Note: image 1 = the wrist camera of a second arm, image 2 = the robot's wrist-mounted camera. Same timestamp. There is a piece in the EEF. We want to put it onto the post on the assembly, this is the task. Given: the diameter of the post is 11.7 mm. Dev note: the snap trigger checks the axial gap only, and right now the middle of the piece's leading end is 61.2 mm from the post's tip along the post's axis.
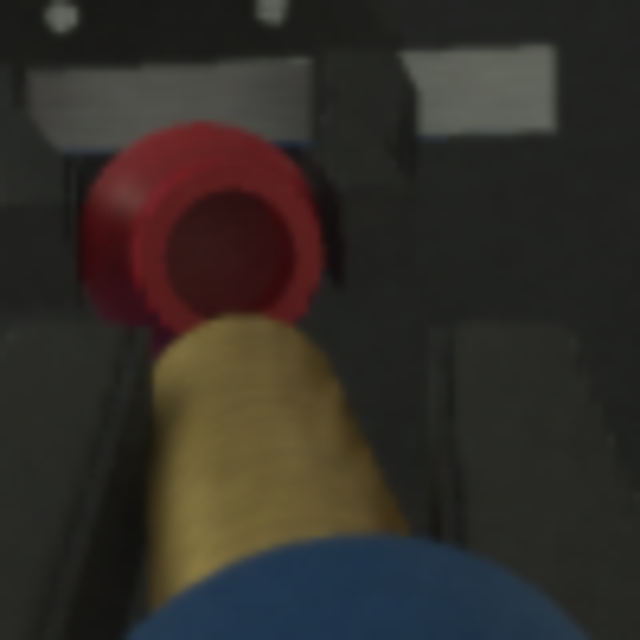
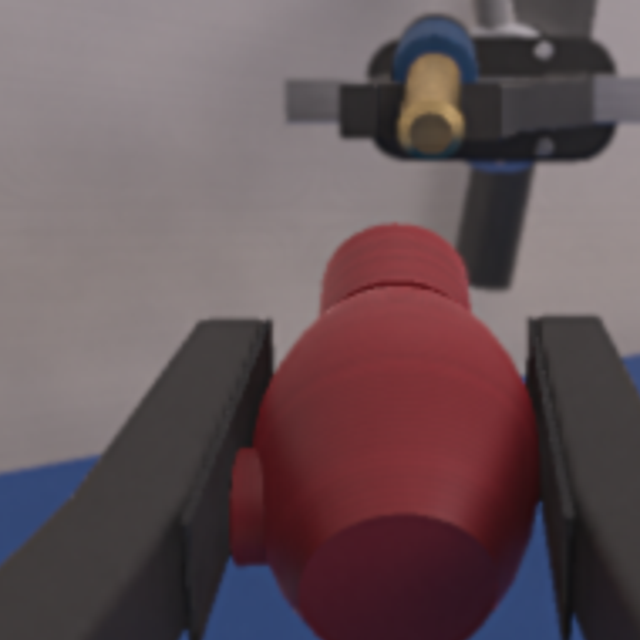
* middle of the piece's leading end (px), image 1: [230, 256]
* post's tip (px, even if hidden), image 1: [239, 407]
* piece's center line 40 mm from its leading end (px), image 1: [190, 241]
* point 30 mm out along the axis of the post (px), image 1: [212, 299]
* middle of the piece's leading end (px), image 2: [395, 286]
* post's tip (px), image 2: [430, 133]
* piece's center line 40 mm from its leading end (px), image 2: [398, 550]
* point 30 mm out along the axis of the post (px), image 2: [427, 183]
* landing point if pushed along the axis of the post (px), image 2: [412, 148]
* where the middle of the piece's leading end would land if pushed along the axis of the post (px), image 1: [296, 451]
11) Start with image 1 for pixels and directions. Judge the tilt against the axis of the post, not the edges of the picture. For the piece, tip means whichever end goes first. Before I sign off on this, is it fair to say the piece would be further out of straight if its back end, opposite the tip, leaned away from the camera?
Yes
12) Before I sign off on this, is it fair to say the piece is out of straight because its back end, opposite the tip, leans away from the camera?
Yes
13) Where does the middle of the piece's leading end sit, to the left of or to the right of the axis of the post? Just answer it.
right
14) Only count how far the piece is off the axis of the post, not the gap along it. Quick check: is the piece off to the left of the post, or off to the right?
It's off to the right.
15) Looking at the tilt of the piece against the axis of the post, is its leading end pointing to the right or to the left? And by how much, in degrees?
right, 5.1 deg
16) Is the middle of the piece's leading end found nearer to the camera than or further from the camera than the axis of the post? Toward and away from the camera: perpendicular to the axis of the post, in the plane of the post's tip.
further
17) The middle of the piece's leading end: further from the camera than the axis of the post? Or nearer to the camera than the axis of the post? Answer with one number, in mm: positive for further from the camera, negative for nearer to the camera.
3.6
